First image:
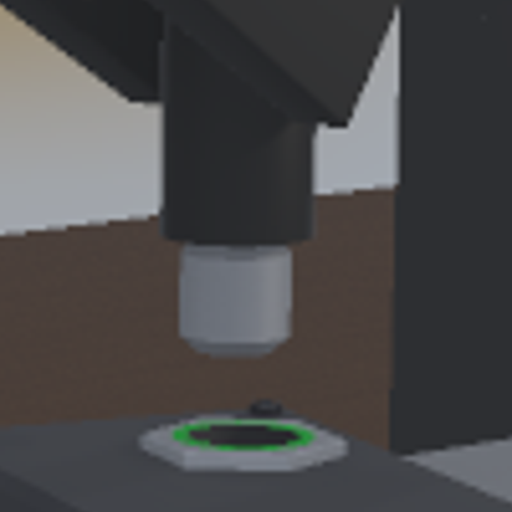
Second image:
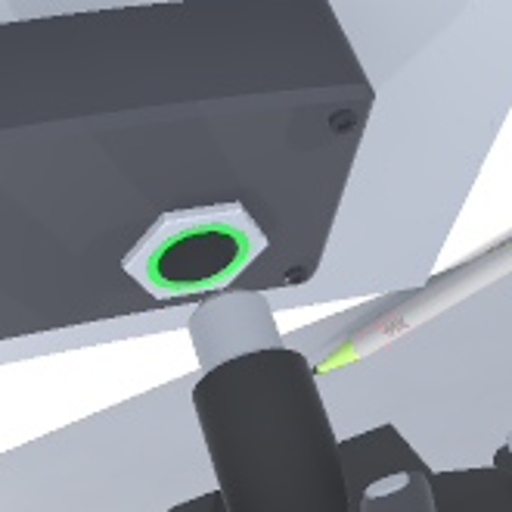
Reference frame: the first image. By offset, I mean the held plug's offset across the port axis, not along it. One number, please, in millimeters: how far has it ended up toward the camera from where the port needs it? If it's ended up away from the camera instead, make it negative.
-1 mm

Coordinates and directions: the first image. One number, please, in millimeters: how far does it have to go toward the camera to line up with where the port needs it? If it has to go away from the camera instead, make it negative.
+1 mm

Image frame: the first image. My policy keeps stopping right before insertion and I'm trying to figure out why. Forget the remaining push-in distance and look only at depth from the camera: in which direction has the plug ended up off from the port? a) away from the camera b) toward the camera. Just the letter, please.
a

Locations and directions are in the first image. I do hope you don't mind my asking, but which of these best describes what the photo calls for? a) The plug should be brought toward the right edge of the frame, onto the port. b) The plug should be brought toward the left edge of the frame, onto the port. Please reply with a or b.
a

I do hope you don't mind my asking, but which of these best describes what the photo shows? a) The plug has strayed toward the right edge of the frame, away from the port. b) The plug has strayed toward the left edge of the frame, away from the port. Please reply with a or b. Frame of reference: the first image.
b
